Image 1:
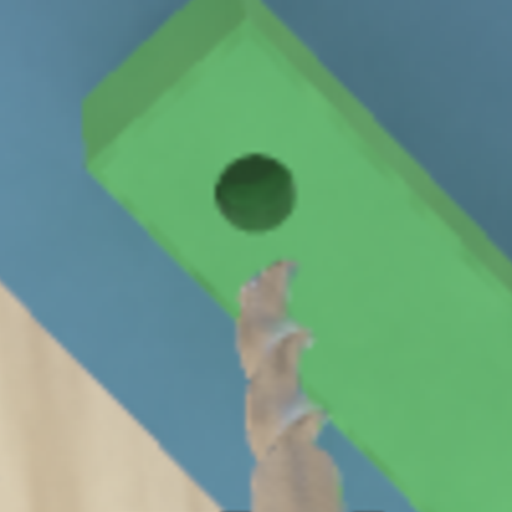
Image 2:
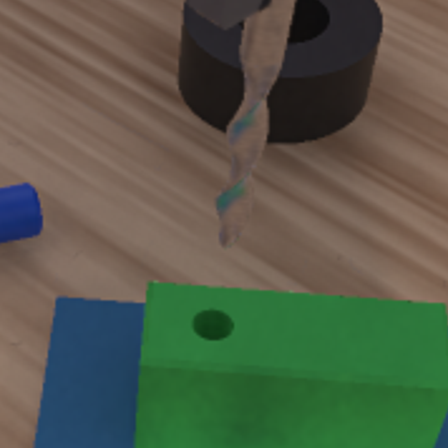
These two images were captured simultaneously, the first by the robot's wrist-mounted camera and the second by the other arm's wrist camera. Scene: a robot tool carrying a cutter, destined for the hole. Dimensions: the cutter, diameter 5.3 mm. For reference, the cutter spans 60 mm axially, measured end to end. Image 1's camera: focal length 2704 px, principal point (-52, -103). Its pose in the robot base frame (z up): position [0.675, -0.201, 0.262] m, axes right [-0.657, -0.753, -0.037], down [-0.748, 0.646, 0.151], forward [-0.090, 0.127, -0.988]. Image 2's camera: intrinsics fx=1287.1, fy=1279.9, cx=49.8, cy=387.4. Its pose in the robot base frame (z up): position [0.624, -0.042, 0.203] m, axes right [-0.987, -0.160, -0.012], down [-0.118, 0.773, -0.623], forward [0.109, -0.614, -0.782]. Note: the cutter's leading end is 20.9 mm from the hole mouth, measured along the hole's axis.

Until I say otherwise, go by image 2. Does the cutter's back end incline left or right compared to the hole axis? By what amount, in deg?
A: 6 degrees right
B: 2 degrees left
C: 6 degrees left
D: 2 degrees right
D
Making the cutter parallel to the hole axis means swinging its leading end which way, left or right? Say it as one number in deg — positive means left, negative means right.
-2
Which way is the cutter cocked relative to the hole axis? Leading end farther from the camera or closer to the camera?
Farther
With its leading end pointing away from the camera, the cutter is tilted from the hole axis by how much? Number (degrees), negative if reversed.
4
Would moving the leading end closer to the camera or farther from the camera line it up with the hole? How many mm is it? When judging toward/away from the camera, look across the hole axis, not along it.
1.1 mm farther
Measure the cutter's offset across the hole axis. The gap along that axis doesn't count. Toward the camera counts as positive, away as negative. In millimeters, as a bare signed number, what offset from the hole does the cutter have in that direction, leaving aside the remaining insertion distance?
1.1
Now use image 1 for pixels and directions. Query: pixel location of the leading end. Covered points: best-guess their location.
(269, 282)
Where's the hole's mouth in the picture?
(255, 193)
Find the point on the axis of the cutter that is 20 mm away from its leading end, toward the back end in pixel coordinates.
(284, 392)
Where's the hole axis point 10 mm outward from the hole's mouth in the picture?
(265, 227)
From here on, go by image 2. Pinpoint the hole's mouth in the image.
(212, 324)
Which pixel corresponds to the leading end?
(227, 234)
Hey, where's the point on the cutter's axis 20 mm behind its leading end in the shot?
(246, 133)
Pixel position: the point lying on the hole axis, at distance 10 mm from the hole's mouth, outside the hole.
(218, 281)
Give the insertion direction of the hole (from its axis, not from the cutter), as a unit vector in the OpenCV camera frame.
[0.01, 0.62, 0.78]
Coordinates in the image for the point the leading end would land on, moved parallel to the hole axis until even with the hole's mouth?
(214, 330)
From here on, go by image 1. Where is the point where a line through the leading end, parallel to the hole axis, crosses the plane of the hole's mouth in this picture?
(248, 206)
